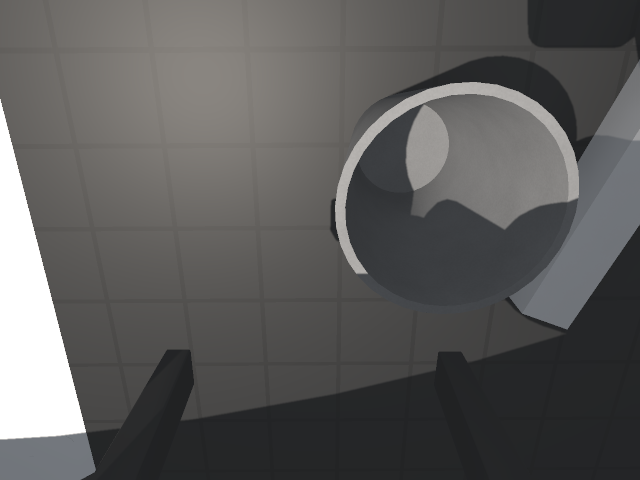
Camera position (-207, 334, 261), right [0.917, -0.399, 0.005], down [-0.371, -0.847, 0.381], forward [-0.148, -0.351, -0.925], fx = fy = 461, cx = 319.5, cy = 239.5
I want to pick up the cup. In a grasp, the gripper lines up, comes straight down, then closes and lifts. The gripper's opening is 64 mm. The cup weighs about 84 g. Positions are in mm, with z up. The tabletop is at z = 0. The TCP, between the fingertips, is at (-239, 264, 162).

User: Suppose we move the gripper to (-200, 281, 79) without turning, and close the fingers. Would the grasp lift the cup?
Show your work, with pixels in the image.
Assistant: Open fingertips: (309, 171) and (467, 173)
Their height above the table: 79 mm
Way in: clear.
The fingers overlap it by 32 mm from their tips.
Width at the pads: 6 mm
Once gripped, the pads press on it head-on.
Weight: about 84 g
Center of mass: (421, 169), 38 mm horizontally from the middle of where it's gripped
The pads can hold that.
Answer: Yes

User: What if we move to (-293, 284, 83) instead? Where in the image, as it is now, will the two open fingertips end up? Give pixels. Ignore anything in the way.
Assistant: (104, 253) and (256, 254)

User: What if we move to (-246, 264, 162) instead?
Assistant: (169, 376) and (410, 377)

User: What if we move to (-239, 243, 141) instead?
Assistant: (241, 374) and (440, 375)

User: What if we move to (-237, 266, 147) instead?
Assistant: (208, 327) and (429, 328)

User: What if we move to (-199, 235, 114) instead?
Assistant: (360, 306) and (534, 307)

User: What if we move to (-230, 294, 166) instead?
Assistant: (157, 264) and (438, 267)

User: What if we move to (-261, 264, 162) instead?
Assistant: (121, 393) and (359, 395)

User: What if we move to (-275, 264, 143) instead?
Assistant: (106, 366) and (311, 367)
